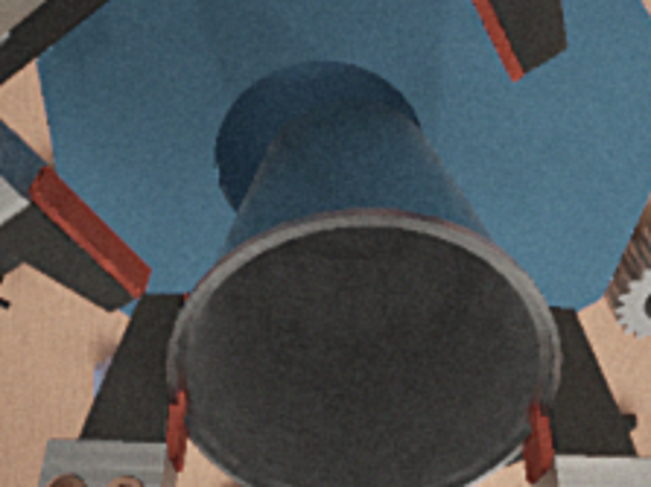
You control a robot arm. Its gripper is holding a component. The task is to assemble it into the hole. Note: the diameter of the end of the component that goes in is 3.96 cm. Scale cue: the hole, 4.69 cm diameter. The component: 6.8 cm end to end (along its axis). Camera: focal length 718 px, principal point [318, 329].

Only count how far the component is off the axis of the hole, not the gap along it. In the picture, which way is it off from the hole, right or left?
right
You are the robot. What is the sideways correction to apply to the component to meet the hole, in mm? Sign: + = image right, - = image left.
-5.8 mm
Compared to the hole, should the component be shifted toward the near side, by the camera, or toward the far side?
Toward the near side, 4.5 mm.
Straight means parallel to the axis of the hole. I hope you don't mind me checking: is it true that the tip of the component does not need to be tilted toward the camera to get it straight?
No
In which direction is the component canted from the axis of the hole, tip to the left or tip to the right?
Right
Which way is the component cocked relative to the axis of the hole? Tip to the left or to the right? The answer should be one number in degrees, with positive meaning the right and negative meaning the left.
+2
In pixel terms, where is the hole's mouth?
[320, 163]
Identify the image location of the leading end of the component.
[349, 186]
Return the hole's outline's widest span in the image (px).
211 px
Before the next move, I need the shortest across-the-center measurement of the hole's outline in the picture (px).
186 px
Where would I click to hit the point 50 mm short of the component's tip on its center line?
[357, 317]
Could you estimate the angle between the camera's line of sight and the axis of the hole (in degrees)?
31°
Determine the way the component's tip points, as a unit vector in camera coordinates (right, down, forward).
[0.01, -0.60, 0.80]
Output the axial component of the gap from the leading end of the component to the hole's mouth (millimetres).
3.4 mm
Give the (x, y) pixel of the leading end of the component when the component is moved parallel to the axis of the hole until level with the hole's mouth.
[348, 177]
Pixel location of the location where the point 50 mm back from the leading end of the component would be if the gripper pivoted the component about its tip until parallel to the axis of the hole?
[371, 343]
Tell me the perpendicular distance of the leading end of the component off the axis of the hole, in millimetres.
7.4 mm
